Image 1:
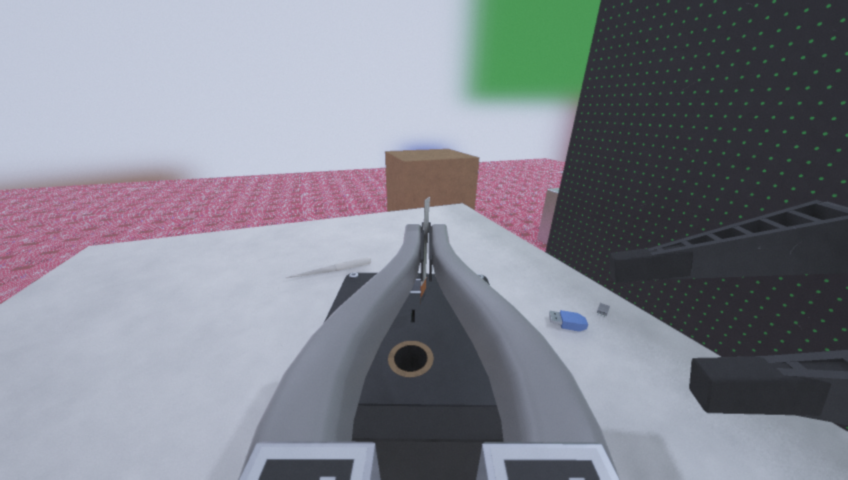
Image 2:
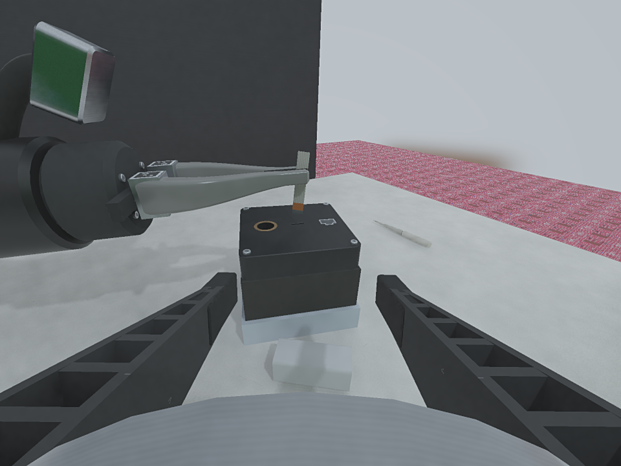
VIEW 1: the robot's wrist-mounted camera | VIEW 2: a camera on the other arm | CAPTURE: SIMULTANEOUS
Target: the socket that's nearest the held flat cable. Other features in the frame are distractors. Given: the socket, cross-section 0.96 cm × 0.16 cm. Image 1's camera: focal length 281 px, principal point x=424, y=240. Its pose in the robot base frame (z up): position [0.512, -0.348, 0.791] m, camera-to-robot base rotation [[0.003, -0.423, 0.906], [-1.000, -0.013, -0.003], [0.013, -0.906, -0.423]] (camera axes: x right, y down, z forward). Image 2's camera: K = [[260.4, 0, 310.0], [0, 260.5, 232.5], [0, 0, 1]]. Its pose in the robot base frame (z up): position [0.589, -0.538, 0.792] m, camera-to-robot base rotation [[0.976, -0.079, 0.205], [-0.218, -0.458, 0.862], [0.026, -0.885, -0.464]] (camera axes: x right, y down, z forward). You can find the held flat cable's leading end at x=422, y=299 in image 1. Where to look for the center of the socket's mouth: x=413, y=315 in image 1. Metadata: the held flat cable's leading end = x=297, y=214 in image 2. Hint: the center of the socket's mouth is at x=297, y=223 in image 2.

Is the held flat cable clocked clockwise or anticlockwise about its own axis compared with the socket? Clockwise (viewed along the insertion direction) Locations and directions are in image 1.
Clockwise

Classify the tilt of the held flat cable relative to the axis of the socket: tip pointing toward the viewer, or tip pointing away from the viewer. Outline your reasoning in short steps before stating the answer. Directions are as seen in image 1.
If it were straight, the held flat cable would be seen about 53° from end-on
It's seen about 58° from end-on
Its top leans 58 - 53 = 5° away from the viewer, so its tip points toward the viewer
Final answer: Toward

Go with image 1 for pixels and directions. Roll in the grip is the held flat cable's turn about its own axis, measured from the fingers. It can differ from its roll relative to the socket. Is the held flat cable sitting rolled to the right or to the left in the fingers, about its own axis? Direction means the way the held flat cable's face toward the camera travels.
Left
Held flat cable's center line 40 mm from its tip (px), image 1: x=426, y=220
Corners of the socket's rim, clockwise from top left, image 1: x=412, y=309, x=415, y=309, x=414, y=322, x=411, y=322
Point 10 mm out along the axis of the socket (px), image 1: x=413, y=299
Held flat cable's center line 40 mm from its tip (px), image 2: x=302, y=165
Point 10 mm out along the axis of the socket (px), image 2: x=297, y=212
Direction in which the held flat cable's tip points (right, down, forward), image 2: [-0.12, 0.88, 0.47]
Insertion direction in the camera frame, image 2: [-0.03, 0.89, 0.46]
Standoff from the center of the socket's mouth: 10.5 mm
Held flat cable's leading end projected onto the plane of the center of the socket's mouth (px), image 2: x=297, y=226
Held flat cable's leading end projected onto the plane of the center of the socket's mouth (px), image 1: x=422, y=317

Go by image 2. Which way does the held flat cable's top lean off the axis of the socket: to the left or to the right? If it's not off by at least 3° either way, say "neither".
Right
